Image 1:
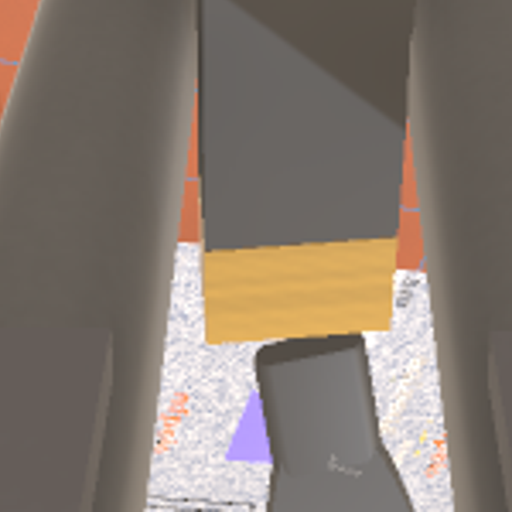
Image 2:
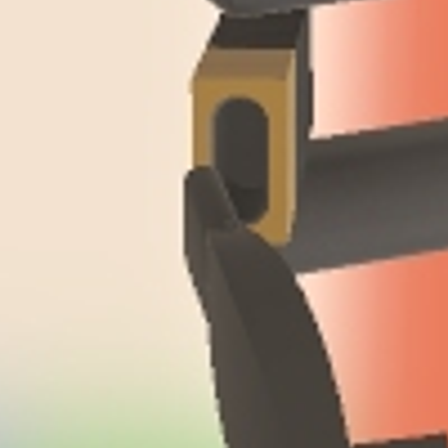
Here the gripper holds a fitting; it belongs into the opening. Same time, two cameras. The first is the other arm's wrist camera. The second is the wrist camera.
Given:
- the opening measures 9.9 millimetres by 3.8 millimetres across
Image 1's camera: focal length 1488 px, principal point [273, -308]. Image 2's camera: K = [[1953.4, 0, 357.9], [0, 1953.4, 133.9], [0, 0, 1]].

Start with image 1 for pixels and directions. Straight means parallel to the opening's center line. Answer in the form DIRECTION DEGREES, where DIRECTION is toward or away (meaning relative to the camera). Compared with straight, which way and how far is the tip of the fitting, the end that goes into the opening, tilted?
away 15.3

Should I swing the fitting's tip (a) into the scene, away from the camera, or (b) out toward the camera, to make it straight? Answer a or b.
b

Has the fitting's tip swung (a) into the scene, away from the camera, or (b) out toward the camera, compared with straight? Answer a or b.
a

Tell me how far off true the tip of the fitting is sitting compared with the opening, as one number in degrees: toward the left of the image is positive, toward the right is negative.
10.6°

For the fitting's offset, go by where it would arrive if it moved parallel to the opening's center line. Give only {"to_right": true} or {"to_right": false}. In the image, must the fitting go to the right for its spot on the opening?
{"to_right": false}

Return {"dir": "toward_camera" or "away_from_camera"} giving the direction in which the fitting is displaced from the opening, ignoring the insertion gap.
{"dir": "away_from_camera"}

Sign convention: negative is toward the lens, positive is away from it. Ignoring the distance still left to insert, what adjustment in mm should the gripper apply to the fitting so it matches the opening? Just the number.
-2.2
